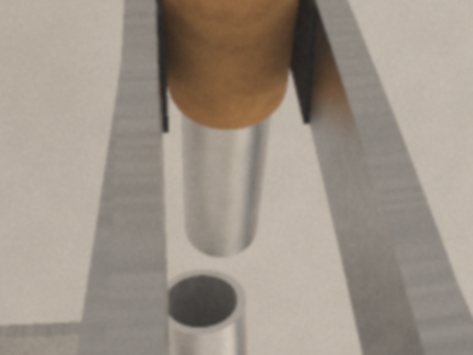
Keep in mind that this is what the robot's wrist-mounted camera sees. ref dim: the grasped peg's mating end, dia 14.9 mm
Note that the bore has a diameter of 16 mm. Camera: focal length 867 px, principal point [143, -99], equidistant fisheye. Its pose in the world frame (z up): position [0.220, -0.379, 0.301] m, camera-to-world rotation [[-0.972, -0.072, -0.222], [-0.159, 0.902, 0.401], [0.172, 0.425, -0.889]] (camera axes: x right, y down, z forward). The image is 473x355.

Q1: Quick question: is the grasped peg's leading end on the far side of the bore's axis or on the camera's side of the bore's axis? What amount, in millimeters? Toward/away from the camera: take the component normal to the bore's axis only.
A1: 0.5 mm to the far side
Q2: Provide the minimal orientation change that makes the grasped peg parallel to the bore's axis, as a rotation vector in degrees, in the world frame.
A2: [20, 5, -2]
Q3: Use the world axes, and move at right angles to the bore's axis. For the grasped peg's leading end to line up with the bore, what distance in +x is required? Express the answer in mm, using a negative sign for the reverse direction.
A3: 5.0
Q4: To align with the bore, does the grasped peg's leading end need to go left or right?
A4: Left
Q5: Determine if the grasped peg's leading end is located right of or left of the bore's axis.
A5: Right
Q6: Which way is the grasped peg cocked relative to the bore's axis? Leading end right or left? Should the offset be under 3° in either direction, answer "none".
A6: none
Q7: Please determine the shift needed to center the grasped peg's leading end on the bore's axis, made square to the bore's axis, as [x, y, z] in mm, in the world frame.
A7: [5.0, 1.2, -0.4]
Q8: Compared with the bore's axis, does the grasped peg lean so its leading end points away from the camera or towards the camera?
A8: Away
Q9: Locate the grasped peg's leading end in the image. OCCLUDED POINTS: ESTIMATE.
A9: [221, 228]
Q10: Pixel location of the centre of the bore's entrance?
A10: [201, 300]
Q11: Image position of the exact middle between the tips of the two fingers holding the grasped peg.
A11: [226, 4]
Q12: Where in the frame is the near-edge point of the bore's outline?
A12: [202, 327]
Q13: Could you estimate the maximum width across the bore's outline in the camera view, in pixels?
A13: 73
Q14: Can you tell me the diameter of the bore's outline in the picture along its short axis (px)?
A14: 52
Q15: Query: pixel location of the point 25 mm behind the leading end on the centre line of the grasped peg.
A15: [223, 168]
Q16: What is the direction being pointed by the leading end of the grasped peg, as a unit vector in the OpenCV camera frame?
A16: [0.05, 0.74, 0.67]
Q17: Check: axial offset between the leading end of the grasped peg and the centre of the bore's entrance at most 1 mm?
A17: No
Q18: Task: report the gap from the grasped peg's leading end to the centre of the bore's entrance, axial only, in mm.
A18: 21.7
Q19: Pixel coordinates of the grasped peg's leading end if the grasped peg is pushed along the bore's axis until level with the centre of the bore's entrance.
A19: [224, 297]
